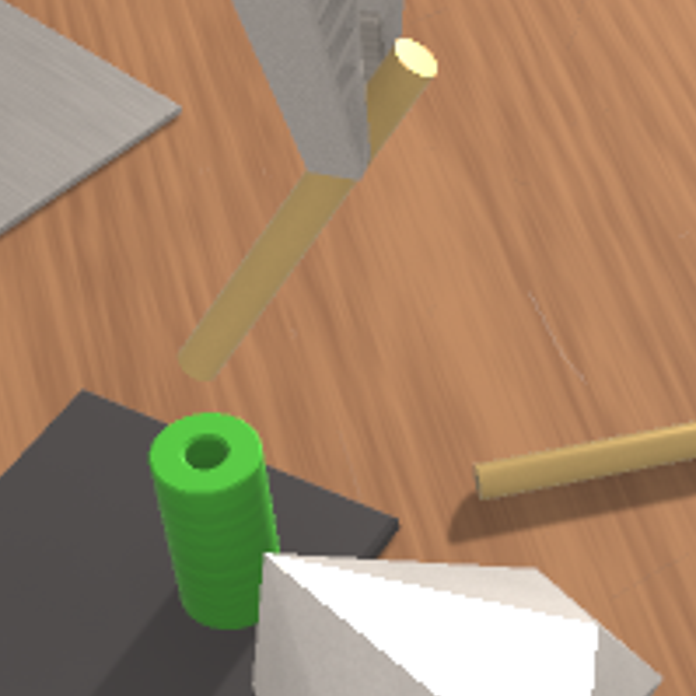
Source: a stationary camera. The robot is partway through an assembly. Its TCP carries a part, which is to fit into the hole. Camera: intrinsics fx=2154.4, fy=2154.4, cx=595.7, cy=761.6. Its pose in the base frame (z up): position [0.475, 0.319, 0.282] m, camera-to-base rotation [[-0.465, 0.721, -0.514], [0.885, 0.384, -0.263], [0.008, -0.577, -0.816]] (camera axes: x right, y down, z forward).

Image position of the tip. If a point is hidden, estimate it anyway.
[197, 364]
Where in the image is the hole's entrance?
[205, 451]
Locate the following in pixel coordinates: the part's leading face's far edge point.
[195, 348]
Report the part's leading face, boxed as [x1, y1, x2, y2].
[177, 347, 216, 381]
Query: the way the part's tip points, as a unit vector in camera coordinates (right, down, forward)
[-0.57, 0.51, 0.65]
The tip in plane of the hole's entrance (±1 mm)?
No
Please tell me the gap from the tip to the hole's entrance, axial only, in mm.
19
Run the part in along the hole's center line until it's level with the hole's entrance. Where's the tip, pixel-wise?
[214, 452]
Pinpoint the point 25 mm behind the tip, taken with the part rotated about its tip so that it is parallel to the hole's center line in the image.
[171, 234]
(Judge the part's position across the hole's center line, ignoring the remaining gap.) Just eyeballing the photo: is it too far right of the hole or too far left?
It's too far right.
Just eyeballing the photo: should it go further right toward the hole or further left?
It should go further left.
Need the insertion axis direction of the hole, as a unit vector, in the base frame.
[0.00, 0.00, -1.00]
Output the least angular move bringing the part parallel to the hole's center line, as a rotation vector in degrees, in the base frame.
[29, 18, 0]
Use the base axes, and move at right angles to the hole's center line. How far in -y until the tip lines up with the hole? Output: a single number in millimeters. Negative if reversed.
1
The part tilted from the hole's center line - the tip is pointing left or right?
Left
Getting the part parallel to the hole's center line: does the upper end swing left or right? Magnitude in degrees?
34° left
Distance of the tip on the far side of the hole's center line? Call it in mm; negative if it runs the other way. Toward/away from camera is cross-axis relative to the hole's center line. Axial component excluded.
0
